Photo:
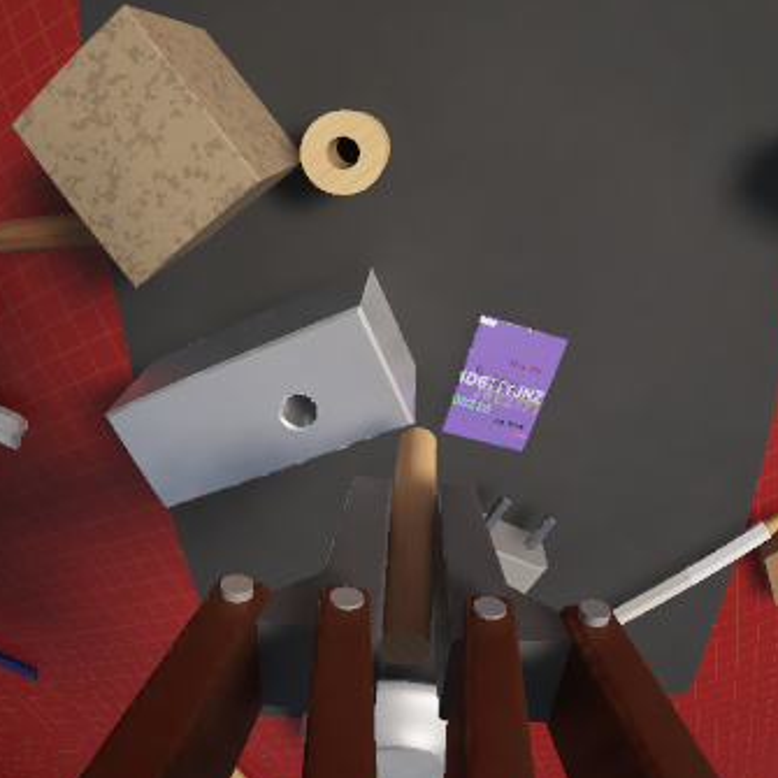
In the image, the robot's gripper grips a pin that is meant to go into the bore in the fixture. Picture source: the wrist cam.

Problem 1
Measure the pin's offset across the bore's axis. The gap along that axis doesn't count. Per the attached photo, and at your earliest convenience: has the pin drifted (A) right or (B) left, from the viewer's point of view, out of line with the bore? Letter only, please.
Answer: A
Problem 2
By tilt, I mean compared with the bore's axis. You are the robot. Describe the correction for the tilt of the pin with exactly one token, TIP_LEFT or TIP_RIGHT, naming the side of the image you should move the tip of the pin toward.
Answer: TIP_LEFT
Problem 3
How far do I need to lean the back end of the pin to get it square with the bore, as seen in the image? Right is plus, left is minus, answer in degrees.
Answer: 2°
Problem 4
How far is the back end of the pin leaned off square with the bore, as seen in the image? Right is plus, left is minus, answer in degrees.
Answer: -2°
